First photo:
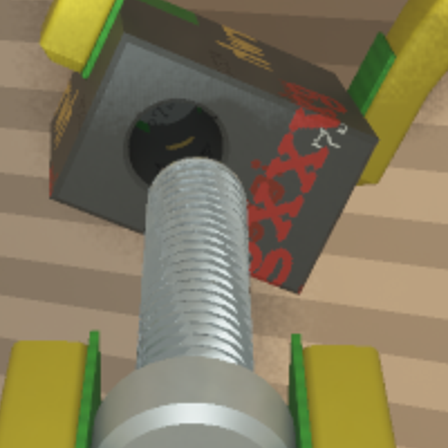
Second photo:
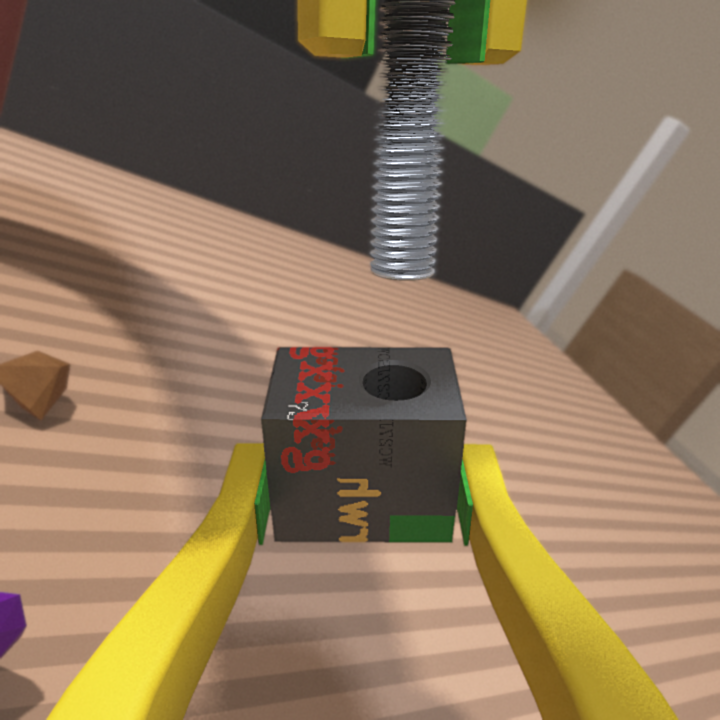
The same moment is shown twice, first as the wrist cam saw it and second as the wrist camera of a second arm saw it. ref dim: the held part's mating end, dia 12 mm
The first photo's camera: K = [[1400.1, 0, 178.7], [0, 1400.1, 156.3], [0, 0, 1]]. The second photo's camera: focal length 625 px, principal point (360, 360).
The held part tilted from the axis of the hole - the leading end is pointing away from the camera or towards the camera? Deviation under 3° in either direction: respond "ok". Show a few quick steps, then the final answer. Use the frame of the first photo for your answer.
If it were straight, the held part would be seen about 22° from end-on
It's seen about 29° from end-on
Its tail end leans 29 - 22 = 7° away from the camera, so its leading end points towards the camera
So: Towards

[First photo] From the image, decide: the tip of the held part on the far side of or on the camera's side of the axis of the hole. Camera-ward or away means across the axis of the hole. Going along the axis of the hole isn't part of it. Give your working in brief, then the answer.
The first photo: leading end at (197, 198), hole at (176, 149)
The second photo: leading end at (401, 272), hole at (394, 379)
Let g be the gap along the axis, d the offset away from the first photo's camera, and s the offset to the right in the first photo
s ≈ 1.0 mm
In the first photo it looks 6.3 mm out along the axis: 0.33 g + 0.94 d - 0.01 s = 6.3
In the second photo it looks 19.2 mm out along the axis: 0.83 g + 0.42 d - 0.37 s = 19.2
Solving: g = 24.5 mm, d = -1.9 mm
So: Camera's side
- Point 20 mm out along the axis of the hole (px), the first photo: (189, 202)
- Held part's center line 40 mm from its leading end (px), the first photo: (194, 405)
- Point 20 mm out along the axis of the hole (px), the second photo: (397, 291)
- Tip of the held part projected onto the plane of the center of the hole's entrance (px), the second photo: (397, 385)
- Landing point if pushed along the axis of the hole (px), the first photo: (180, 133)

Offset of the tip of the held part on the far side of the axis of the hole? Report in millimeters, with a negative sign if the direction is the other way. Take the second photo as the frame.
-2.3

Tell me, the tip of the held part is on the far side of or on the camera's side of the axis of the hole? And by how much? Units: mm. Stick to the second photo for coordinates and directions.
Camera's side, 2.3 mm
